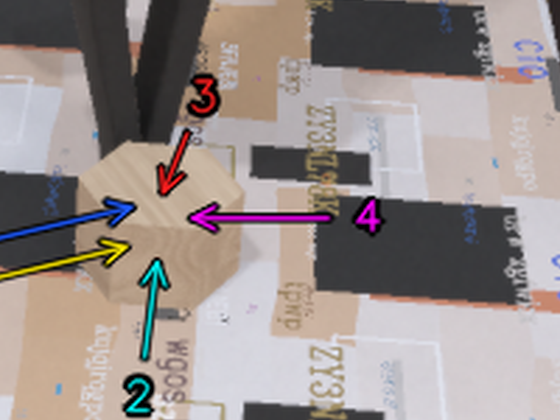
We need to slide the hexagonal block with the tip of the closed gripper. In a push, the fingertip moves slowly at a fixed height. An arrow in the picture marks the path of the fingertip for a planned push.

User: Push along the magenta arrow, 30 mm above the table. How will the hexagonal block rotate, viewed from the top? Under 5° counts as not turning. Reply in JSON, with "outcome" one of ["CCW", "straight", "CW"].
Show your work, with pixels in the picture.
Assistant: The push goes from (329, 218) to (192, 218).
In the picture, it goes mostly left.
The center of mass is at (159, 224). Projected to the push's height, it's at (160, 195).
The push's line passes below the center of mass.
Pushing left, below the center of mass, turns it clockwise.
Answer: {"outcome": "CW"}
